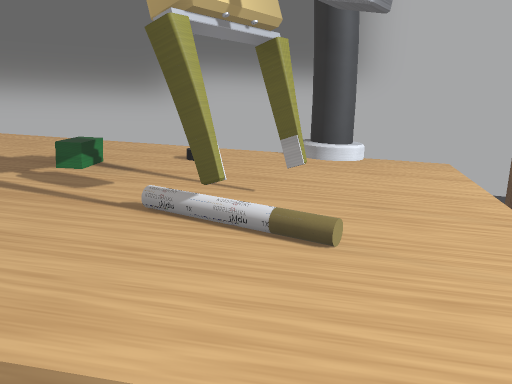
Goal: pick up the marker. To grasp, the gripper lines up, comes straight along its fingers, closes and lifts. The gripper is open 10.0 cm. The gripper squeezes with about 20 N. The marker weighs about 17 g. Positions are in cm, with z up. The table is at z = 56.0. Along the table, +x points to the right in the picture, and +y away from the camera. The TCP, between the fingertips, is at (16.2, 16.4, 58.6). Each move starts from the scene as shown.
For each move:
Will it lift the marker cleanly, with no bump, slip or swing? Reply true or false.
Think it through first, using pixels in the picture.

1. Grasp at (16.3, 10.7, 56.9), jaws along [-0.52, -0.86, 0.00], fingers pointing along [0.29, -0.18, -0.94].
Open fingertips: (213, 234) and (297, 201)
Their height above the table: 0.9 cm
Way in: clear.
The fingers overlap it by 1.0 cm from their tips.
Width at the pads: 1.5 cm
Once gripped, the pads press on it head-on.
Weight: about 17 g
Center of mass: (233, 212)
The pads can hold that.
Answer: true

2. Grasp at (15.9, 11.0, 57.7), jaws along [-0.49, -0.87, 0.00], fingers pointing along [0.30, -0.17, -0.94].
Open fingertips: (209, 218) and (291, 189)
Their height above the table: 1.7 cm
Way in: clear.
The fingers overlap it by 0.2 cm from their tips.
They meet a corner or a slope.
That's too steep for friction to hold.
Answer: false

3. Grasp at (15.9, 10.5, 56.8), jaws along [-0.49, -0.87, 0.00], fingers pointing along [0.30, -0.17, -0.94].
Open fingertips: (208, 237) and (291, 203)
Their height above the table: 0.8 cm
Way in: clear.
The fingers overlap it by 1.1 cm from their tips.
Width at the pads: 1.5 cm
Once gripped, the pads press on it head-on.
Weight: about 17 g
Center of mass: (233, 212)
The pads can hold that.
Answer: true

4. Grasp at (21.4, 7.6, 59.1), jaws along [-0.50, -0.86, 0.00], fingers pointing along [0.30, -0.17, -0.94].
Open fingertips: (323, 212) and (384, 182)
Their height above the table: 3.1 cm
Way in: clear.
Between the pads: nothing. They close 3.5 cm to the side of it.
Answer: false

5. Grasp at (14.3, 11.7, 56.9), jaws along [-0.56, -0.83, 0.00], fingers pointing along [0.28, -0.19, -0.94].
Open fingertips: (174, 225) and (271, 197)
Their height above the table: 0.9 cm
Way in: clear.
The fingers overlap it by 1.0 cm from their tips.
Width at the pads: 1.6 cm
Once gripped, the pads press on it about 5° from head-on.
Weight: about 17 g
Center of mass: (233, 212)
The pads can hold that.
Answer: true
